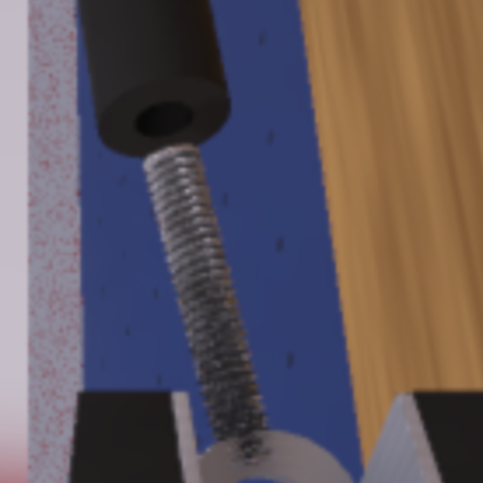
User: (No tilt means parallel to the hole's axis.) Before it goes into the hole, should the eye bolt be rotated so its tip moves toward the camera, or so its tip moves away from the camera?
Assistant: It should be rotated so its tip moves away from the camera.

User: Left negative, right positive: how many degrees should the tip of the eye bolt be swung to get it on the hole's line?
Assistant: 4°

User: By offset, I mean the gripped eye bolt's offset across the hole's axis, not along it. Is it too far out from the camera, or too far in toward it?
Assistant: Too far in toward the camera, 3.6 mm.

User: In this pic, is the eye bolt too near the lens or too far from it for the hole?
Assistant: Too near
